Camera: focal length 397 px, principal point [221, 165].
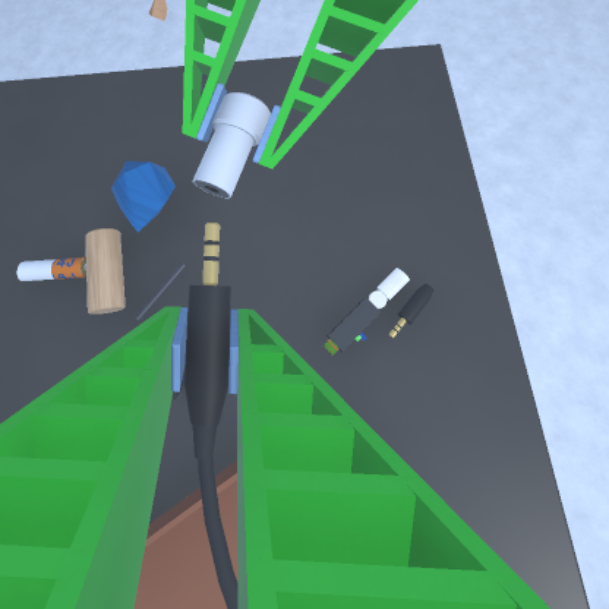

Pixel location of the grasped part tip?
[212, 222]

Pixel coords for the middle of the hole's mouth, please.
[211, 189]

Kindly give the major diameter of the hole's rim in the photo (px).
17

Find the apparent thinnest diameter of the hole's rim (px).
4

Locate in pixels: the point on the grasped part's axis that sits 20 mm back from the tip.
[209, 314]

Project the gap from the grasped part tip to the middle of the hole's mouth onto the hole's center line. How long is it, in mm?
7.3 mm

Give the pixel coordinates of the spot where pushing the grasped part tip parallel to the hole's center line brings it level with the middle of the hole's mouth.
[224, 194]

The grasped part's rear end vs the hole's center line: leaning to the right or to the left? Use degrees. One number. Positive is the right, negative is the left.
+21

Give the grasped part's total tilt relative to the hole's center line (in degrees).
21
